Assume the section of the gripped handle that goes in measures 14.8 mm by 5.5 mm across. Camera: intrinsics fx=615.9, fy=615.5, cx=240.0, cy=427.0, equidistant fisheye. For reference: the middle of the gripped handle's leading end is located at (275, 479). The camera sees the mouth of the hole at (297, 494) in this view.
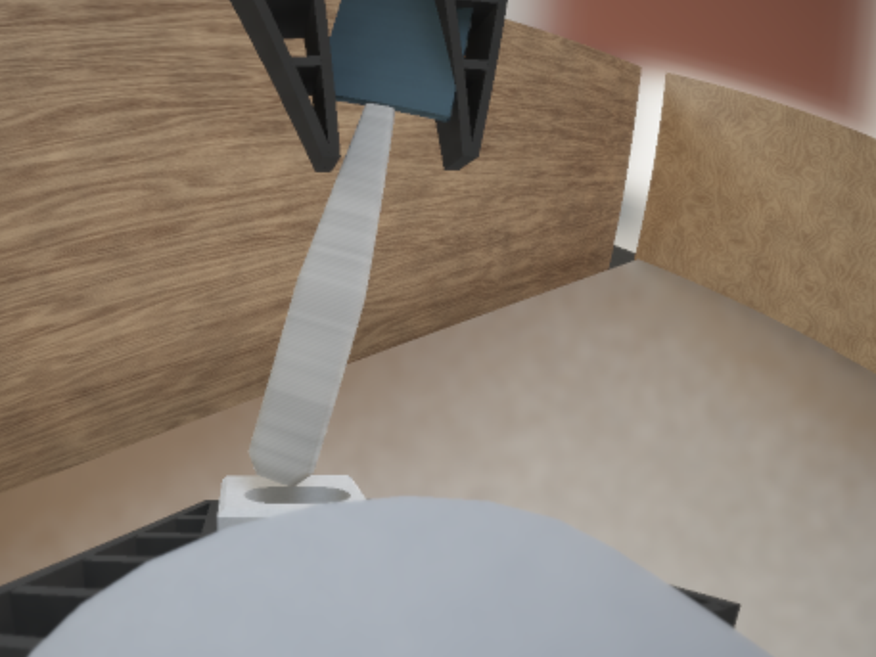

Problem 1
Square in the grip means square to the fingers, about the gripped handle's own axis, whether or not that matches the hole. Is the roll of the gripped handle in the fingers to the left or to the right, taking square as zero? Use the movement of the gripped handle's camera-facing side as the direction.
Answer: left

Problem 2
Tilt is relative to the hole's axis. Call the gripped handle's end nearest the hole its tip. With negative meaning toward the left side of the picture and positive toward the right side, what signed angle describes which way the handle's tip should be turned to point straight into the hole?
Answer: +16°

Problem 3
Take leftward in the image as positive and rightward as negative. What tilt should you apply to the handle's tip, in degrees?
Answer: -16°

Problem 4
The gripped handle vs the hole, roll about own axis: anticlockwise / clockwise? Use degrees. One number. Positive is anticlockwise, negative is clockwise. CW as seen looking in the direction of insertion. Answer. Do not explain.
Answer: -21

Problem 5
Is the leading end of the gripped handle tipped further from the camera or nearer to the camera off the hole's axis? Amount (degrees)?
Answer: 1 degree nearer

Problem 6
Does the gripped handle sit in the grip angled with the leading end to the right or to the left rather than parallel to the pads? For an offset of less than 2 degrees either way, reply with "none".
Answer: left
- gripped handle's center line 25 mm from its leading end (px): (309, 366)
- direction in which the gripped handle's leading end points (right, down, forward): [-0.27, 0.95, 0.16]
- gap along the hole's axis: 2.4 mm
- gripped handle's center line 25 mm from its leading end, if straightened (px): (276, 361)
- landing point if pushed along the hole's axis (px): (275, 490)
